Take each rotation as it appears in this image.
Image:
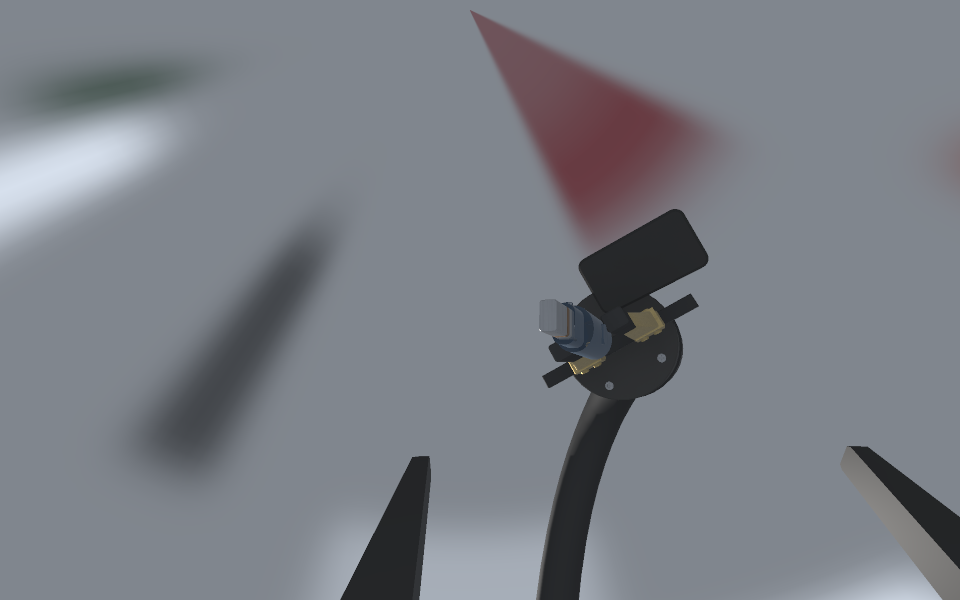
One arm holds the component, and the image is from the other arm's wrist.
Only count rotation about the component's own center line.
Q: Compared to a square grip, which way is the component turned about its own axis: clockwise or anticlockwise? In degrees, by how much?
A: Clockwise, 28.5°

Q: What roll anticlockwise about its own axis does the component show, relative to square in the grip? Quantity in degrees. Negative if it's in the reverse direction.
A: -28.5
